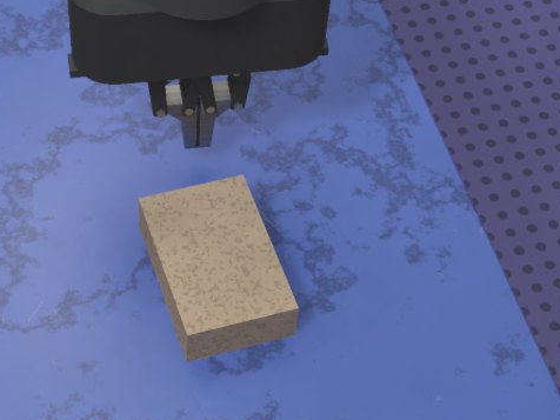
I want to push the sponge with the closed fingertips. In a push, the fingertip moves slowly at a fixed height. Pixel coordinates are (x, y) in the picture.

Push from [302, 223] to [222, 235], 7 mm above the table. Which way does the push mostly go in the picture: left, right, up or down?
left

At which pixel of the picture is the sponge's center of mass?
[215, 266]

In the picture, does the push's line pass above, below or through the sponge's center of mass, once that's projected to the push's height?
Above it

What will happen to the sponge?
It slides, and turns counterclockwise by about 30° (seen from above).
